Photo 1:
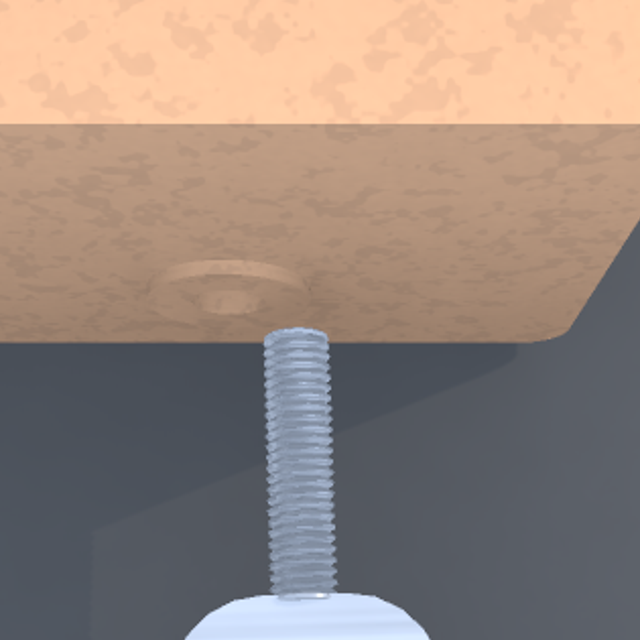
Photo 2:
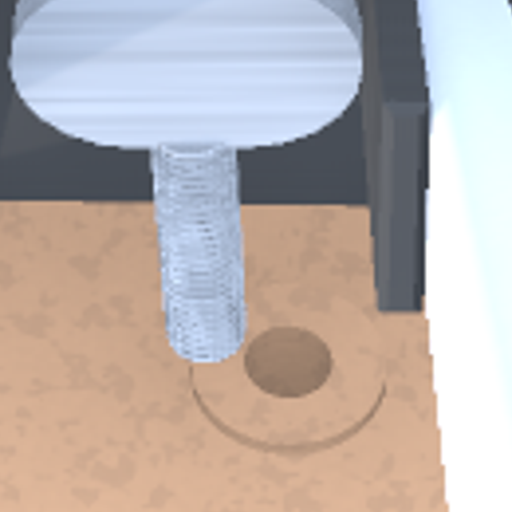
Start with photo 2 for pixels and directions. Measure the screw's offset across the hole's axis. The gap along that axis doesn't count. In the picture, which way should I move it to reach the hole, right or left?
right
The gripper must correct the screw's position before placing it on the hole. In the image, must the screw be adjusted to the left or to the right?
To the right
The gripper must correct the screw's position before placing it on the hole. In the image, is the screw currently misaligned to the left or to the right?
To the left
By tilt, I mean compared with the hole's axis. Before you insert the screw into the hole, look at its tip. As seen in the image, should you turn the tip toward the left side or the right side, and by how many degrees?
The left side, 2 degrees
